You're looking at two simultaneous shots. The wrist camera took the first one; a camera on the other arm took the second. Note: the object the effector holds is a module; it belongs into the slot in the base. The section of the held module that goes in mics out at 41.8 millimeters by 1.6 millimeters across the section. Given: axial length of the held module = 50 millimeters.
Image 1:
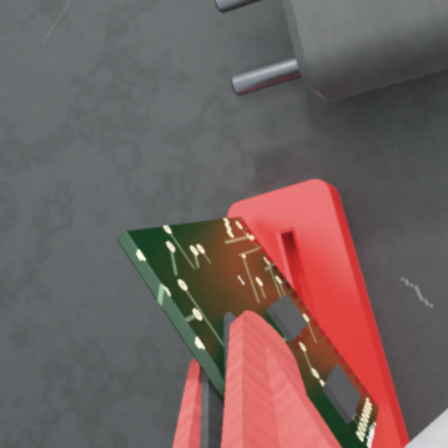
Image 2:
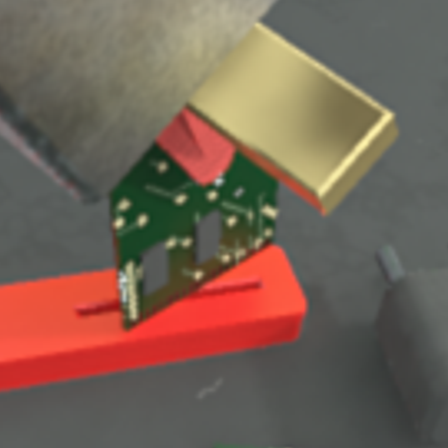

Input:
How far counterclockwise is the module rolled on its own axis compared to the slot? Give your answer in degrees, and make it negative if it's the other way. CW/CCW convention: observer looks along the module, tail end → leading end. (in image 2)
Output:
22
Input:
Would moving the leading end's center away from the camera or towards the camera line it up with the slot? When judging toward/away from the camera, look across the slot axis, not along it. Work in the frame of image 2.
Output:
Towards
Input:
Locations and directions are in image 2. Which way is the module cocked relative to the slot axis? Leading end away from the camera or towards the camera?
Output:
Away
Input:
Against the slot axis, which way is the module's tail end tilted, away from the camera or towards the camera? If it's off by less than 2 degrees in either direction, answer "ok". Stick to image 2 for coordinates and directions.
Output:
Towards
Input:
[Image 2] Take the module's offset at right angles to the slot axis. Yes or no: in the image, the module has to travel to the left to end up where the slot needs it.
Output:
Yes
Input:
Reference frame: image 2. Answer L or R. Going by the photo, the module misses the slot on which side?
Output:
R
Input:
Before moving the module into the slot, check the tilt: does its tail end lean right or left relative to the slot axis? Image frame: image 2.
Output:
Left
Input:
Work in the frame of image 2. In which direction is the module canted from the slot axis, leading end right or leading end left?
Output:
Right
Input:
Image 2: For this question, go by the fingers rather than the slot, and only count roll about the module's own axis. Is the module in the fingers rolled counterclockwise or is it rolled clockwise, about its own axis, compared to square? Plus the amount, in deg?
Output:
Clockwise, 5 degrees
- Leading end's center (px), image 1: (304, 309)
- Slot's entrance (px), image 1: (314, 344)
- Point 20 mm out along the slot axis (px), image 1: (285, 362)
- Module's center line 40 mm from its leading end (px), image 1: (245, 365)
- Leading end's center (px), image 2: (199, 286)
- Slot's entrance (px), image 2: (170, 296)
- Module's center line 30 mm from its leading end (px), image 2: (199, 188)
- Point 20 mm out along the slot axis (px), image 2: (176, 230)
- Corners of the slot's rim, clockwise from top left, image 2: (76, 307), (258, 278), (262, 286), (78, 315)
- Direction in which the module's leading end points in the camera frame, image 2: [0.02, 0.53, 0.85]
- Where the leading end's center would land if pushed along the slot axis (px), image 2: (198, 293)
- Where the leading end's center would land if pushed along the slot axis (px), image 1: (307, 308)
